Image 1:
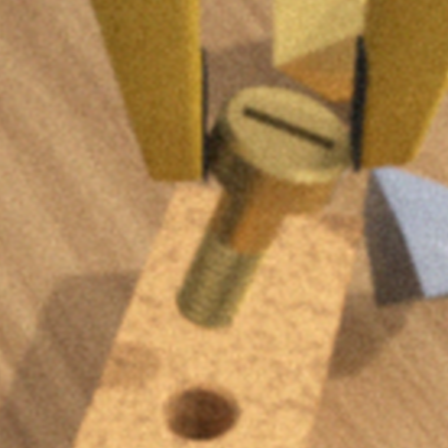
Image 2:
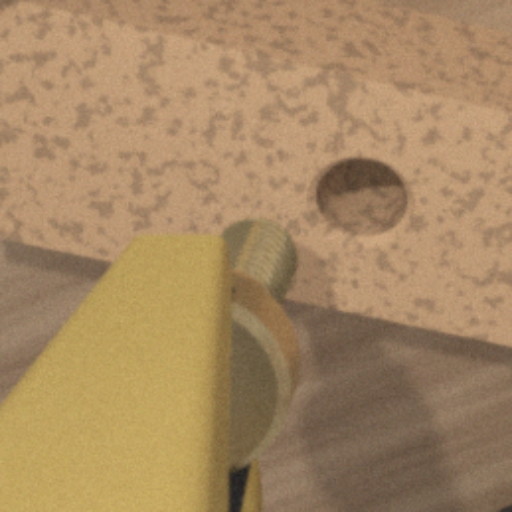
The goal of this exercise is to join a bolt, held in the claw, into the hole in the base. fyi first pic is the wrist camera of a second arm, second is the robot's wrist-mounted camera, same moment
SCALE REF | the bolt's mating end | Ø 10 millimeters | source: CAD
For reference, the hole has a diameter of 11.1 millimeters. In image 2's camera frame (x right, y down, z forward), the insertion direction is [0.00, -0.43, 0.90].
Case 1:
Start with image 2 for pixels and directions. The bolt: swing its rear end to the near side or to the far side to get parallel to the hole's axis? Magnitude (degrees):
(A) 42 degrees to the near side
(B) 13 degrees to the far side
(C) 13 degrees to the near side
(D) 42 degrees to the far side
B

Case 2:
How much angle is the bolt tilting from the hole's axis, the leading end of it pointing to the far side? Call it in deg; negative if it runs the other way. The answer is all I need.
13

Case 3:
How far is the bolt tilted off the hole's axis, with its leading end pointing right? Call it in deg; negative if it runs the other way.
4
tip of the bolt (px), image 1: [204, 308]
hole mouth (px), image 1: [198, 410]
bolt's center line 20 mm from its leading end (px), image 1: [252, 205]
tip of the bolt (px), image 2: [256, 256]
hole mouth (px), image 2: [360, 203]
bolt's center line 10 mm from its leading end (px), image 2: [237, 291]
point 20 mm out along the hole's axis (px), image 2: [339, 306]
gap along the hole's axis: 11 mm
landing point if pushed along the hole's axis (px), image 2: [272, 202]
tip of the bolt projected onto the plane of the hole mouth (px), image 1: [198, 360]
